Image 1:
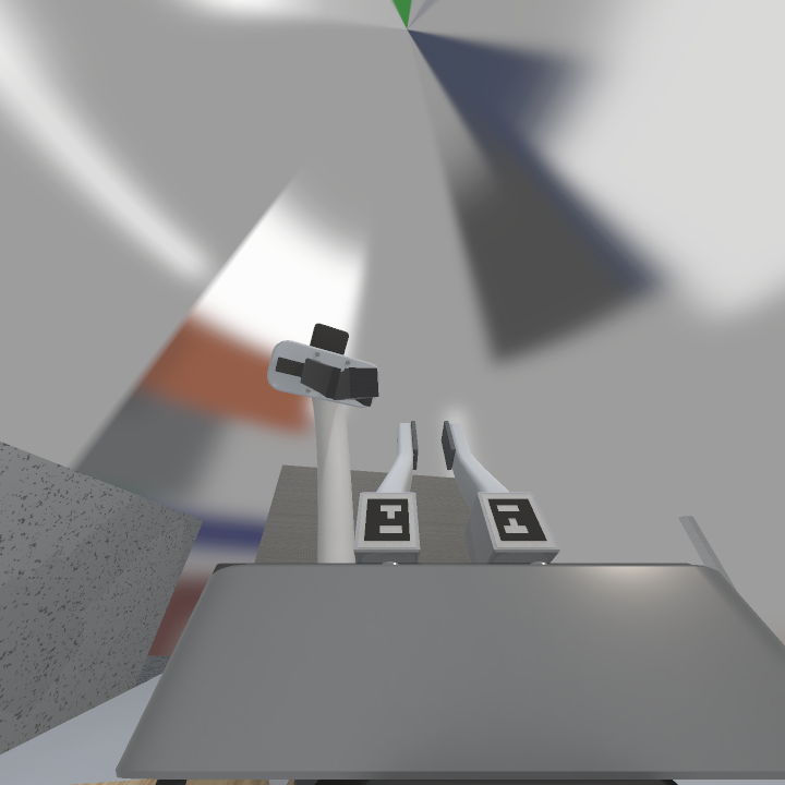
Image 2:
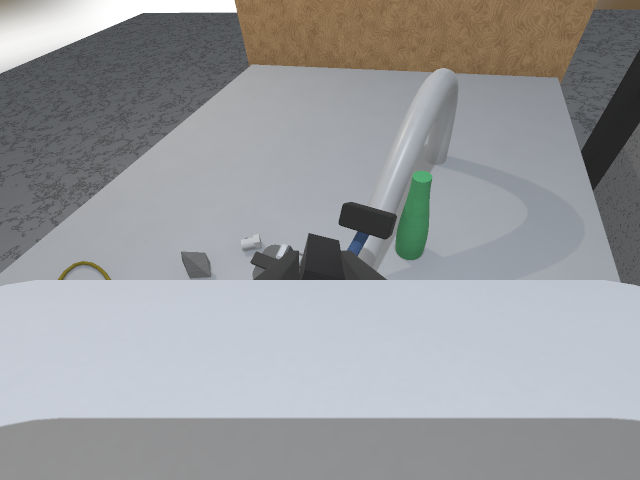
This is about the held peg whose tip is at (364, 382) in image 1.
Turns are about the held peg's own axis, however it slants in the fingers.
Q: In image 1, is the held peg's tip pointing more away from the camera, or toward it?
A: Toward
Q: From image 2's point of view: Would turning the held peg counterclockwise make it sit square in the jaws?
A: Yes
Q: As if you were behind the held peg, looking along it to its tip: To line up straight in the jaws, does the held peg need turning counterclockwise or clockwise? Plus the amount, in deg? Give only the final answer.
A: 14° counterclockwise
